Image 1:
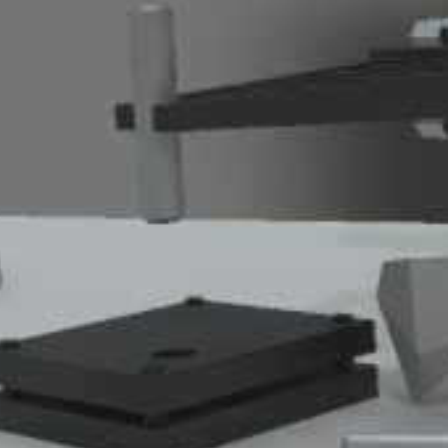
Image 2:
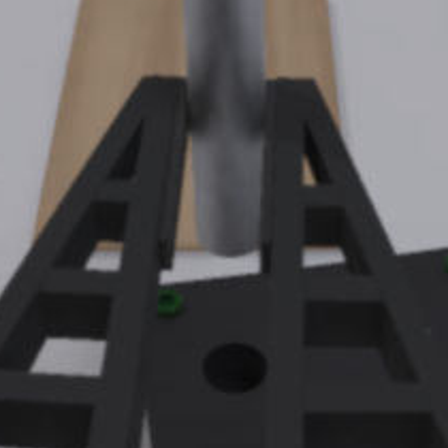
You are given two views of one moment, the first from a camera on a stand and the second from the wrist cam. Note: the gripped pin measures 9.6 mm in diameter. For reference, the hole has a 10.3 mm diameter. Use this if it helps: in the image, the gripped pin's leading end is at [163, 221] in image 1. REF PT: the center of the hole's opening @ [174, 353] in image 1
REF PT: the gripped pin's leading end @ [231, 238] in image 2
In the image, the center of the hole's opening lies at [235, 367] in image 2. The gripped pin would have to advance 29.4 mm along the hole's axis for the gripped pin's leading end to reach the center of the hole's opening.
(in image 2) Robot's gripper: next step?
It's lined up and straight, so push it straight in.
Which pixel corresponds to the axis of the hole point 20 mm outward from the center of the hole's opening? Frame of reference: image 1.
[167, 264]
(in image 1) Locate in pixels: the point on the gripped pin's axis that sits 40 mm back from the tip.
[151, 35]
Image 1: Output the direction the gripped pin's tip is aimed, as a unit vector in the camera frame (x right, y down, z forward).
[0.06, 0.98, 0.17]
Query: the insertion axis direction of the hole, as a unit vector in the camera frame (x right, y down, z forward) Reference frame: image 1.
[0.07, 0.98, 0.17]
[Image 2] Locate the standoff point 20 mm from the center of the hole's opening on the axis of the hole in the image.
[232, 284]
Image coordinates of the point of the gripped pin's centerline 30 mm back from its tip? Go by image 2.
[225, 67]
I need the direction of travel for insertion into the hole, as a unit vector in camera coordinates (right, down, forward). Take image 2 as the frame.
[0.00, 0.80, 0.59]
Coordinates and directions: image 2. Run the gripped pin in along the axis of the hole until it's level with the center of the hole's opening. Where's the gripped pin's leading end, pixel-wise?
[235, 366]
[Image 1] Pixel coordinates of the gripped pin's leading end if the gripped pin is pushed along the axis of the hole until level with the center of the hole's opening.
[173, 353]
